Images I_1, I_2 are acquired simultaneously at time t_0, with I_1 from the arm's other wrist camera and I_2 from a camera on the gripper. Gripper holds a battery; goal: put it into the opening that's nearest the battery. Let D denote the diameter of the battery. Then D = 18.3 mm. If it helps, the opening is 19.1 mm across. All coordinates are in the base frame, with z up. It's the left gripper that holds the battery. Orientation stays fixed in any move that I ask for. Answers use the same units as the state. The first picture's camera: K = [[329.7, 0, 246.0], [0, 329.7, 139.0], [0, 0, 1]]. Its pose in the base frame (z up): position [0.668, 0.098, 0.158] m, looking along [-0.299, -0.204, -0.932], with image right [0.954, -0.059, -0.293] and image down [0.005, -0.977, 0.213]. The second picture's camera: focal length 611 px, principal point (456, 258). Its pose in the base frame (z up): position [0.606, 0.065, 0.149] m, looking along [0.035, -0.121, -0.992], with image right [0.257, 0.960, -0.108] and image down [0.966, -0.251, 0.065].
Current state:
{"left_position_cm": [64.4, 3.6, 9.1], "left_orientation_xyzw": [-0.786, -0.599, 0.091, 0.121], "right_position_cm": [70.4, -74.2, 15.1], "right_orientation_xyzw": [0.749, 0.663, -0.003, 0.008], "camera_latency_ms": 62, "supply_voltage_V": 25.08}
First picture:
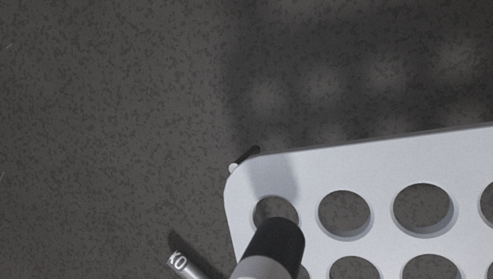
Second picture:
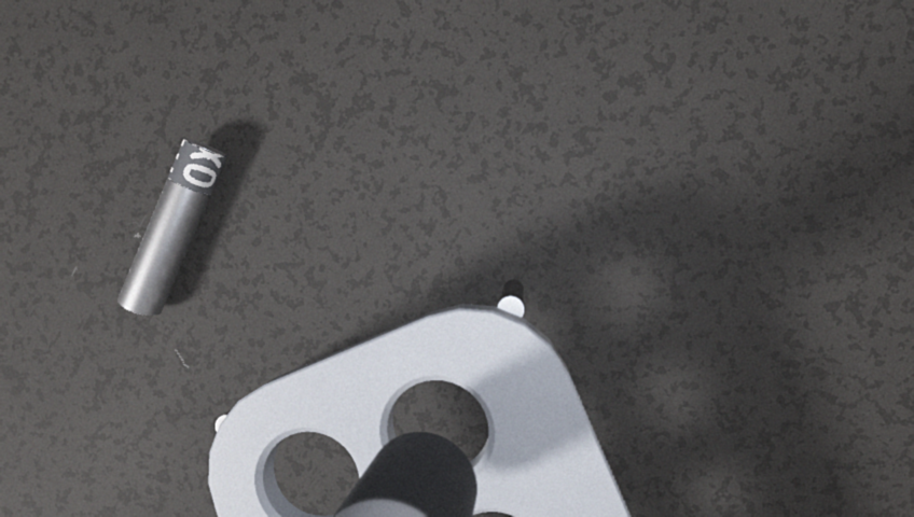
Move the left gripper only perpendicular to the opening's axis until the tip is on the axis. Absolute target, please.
[64.0, 3.8, 9.1]
